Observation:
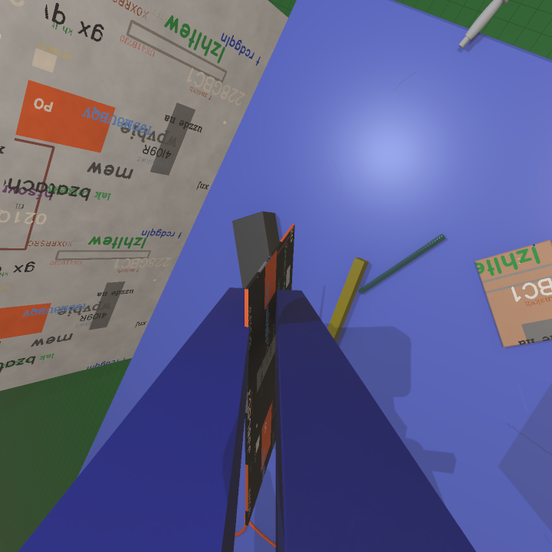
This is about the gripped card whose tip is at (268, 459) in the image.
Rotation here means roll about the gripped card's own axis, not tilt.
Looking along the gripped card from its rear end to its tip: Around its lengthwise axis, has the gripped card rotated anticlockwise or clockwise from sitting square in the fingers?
Clockwise
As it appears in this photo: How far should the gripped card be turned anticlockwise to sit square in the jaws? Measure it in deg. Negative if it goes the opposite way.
14.4
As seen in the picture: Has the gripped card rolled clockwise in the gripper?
Yes
